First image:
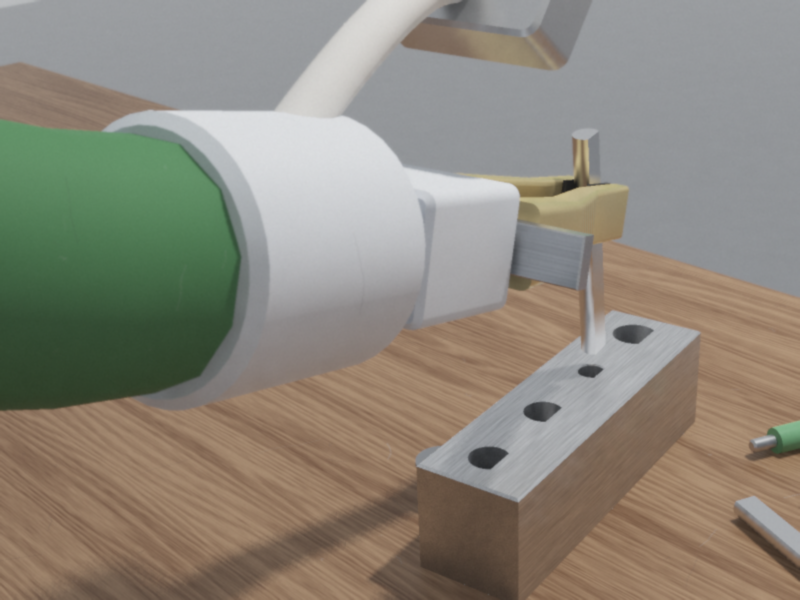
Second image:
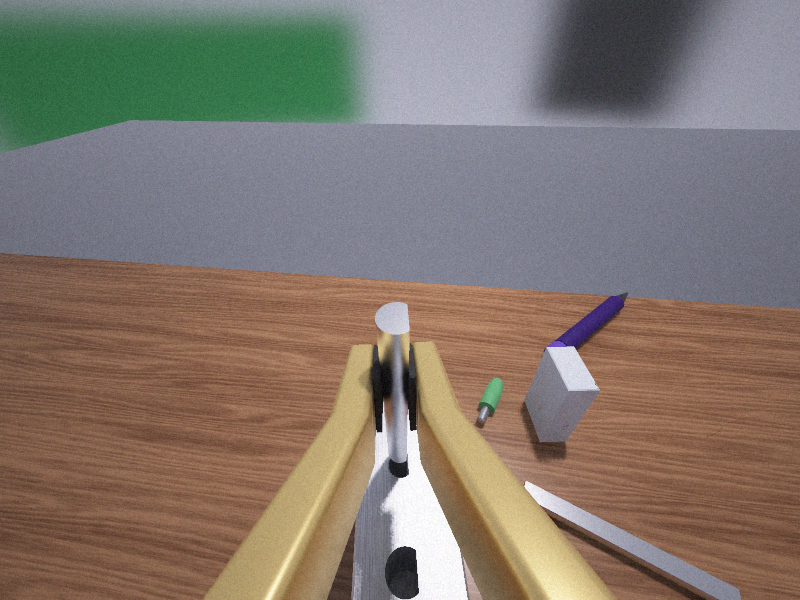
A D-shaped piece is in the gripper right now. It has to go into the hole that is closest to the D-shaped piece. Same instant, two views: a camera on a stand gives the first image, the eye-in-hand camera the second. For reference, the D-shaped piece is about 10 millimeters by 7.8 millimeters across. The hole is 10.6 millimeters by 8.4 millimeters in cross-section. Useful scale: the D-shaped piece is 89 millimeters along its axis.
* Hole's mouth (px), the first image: (591, 370)
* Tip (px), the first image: (594, 347)
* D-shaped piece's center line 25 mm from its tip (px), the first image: (592, 291)
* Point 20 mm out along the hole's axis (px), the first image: (592, 324)
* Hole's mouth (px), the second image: (400, 464)
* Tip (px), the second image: (399, 450)
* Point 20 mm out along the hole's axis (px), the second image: (399, 443)
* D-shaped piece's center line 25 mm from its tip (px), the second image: (399, 427)
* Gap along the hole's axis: 9 mm
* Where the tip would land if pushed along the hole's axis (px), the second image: (399, 459)
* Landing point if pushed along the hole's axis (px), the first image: (593, 368)

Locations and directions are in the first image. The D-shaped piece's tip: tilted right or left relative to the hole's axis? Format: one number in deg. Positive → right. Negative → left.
+3

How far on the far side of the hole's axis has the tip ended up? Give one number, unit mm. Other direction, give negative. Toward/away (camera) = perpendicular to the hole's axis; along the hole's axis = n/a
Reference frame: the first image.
+2

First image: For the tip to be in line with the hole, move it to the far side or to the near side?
Near side

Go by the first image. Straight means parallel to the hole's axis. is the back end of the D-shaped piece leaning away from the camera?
no

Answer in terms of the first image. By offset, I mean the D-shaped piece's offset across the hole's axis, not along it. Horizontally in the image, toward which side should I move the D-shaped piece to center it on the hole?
The left.
